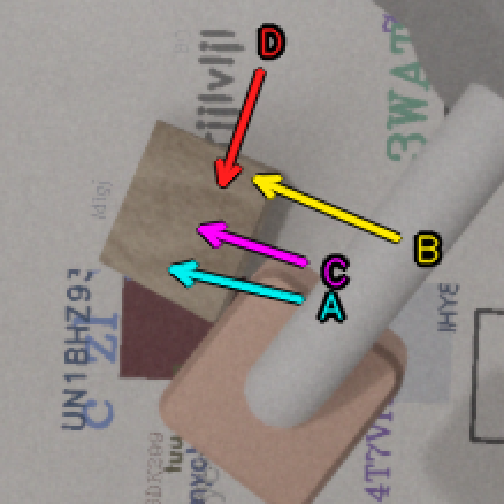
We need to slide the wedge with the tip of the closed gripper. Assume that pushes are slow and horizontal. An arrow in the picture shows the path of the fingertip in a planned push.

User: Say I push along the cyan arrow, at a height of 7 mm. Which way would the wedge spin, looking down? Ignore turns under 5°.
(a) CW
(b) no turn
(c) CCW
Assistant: a
